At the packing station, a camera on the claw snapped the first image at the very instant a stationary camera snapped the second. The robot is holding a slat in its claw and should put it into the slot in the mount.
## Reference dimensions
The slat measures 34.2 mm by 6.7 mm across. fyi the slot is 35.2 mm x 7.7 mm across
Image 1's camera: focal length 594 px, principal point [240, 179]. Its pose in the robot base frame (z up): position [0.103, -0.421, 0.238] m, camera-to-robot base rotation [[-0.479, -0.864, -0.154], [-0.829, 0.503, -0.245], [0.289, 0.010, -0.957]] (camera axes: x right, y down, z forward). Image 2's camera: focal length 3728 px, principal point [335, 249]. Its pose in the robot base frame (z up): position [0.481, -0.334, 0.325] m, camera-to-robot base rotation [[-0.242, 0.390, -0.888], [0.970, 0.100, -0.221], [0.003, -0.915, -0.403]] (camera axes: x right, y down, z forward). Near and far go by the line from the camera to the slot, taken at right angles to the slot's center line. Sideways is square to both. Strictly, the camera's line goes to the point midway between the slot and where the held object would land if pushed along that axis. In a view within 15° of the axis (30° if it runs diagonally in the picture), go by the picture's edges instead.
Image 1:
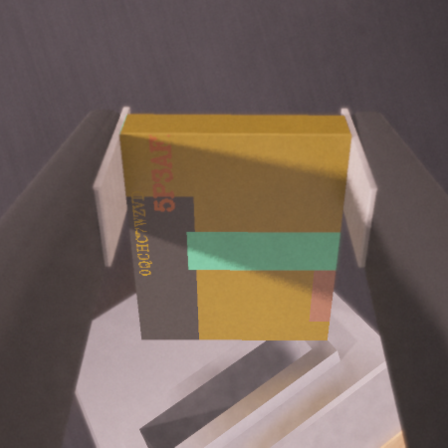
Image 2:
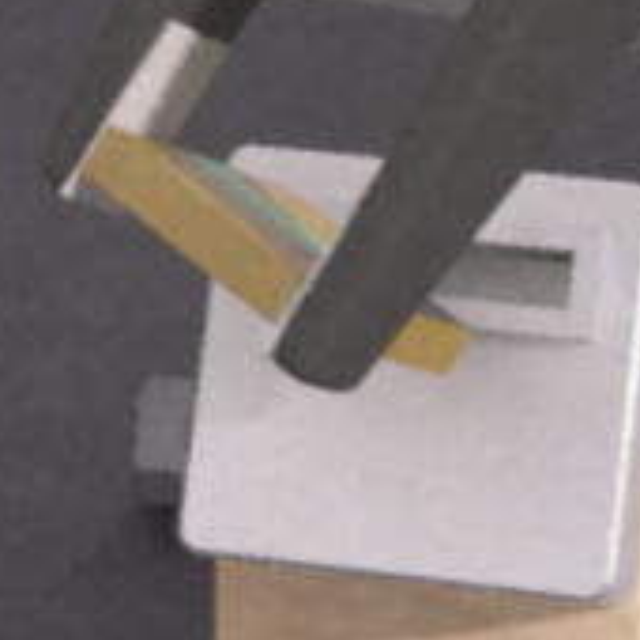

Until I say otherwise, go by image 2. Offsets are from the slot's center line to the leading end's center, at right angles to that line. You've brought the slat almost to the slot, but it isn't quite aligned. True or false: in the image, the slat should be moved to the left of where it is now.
False
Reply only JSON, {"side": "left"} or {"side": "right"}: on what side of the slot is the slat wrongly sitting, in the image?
{"side": "left"}
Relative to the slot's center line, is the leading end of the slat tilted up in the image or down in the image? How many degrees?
3 degrees down
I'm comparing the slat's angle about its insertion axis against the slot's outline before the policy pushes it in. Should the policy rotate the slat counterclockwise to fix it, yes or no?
Yes.
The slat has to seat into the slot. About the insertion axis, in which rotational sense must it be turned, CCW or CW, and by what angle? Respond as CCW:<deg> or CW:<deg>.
CCW:29
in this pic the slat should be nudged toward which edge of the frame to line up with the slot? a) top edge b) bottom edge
a
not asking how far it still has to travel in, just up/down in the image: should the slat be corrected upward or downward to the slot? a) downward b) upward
b
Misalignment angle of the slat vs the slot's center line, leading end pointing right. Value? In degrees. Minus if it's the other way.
18
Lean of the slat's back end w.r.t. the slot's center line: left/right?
Left
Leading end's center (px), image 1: [234, 327]
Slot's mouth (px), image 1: [226, 388]
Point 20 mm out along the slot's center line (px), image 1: [193, 326]
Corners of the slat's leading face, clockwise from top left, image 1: [146, 314], [322, 315], [327, 341], [141, 340]
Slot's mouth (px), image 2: [437, 266]
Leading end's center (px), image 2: [366, 281]
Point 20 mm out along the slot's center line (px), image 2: [408, 247]
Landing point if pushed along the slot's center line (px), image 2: [381, 289]
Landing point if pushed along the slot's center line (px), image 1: [247, 354]
